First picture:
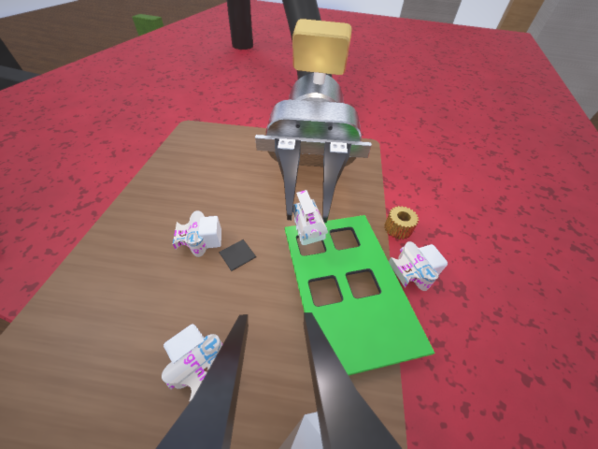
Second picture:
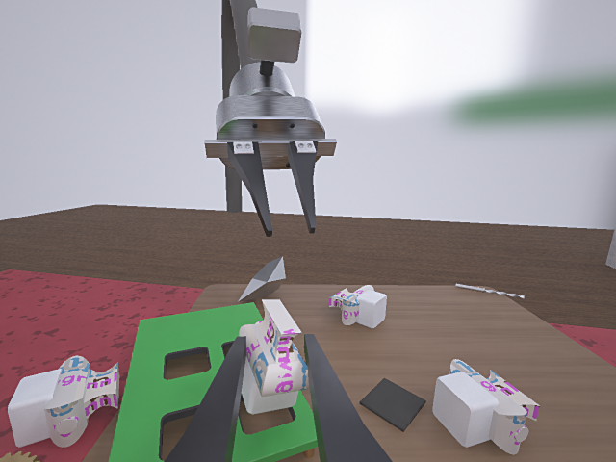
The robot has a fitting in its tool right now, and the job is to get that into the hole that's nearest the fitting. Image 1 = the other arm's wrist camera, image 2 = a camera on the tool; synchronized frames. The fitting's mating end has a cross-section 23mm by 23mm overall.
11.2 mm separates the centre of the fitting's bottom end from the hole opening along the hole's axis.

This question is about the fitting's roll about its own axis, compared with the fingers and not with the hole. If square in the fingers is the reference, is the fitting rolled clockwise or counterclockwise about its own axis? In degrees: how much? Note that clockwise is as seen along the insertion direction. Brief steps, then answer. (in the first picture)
Across its bottom, its midline runs from (299, 236) to (322, 230)
Square in the fingers, that would run from (299, 234) to (322, 233)
So it's rolled about 19° counterclockwise
=> 19° counterclockwise

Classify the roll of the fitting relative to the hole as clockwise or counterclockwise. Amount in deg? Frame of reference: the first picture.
2° counterclockwise

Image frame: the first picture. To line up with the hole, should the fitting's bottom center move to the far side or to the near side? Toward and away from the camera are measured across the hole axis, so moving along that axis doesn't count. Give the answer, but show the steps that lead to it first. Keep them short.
The first picture: bottom at (311, 233), hole at (311, 243)
The second picture: bottom at (265, 391), hole at (264, 407)
Let g be the gap along the axis, d the offset away from the first picture's camera, and s the offset to the right in the first picture
s ≈ -0.9 mm
In the first picture it looks 8.9 mm out along the axis: 0.59 g + 0.8 d = 8.9
In the second picture it looks 6.2 mm out along the axis: 0.73 g - 0.68 d + 0.05 s = 6.2
Solving: g = 11.2 mm, d = 2.9 mm
=> near side

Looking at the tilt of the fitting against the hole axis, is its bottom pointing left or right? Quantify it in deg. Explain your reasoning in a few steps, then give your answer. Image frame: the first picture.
Bottom at (311, 233)
30 mm back along its center line: (307, 210)
If it were straight, that would be at (313, 211)
The difference has a component of 6.1 px left
At about 1.19 px/mm, that's 6.1 / 1.19 = 5.1 mm
Its top leans asin(5.1 / 30) = 10° that way, so its bottom points right
=> 10° right
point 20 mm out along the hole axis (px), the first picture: (312, 230)
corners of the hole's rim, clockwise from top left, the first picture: (296, 235), (319, 231), (326, 251), (301, 255)
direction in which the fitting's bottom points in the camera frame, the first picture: [0.14, 0.67, 0.73]
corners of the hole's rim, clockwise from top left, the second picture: (235, 396), (280, 384), (296, 419), (244, 434)
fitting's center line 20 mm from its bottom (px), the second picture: (272, 355)
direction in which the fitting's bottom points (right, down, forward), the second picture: [-0.19, 0.95, 0.24]
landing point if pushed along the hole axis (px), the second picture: (265, 411)
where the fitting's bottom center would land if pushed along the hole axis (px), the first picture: (310, 240)

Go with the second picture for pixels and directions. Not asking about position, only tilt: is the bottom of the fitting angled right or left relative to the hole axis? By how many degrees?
10° left

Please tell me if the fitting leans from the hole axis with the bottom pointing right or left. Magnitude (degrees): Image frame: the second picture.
10° left
